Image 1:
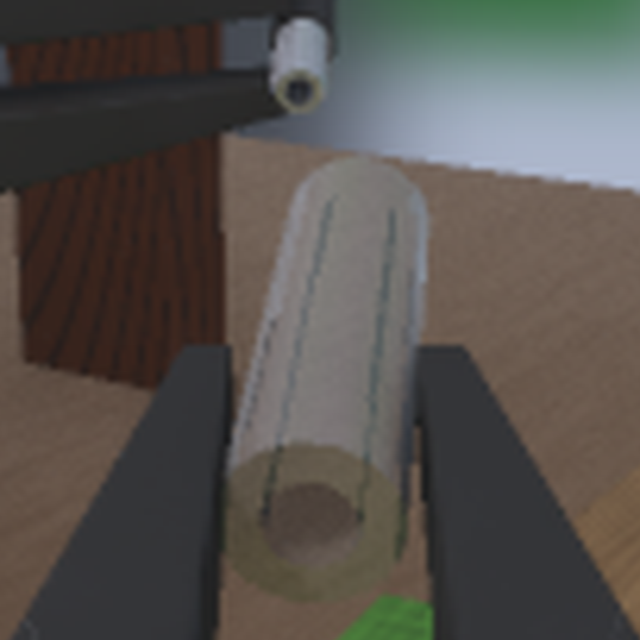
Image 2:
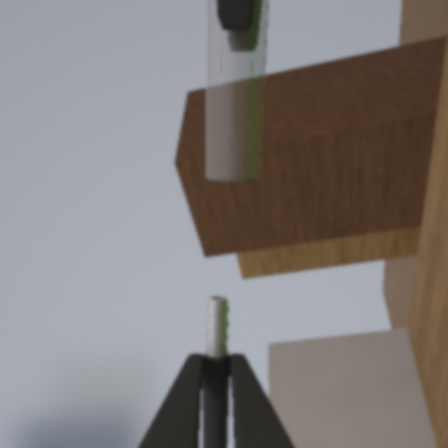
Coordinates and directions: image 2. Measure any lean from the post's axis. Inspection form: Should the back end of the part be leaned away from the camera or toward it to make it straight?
The back end should be leaned 4° away from the camera.

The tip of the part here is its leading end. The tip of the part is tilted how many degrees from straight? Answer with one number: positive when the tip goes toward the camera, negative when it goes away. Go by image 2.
-4°

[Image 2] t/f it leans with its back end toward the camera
true

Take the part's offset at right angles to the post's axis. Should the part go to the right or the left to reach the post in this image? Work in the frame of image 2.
The left

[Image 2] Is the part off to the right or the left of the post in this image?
The right

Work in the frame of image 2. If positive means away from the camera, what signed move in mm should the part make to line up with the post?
-4.9 mm
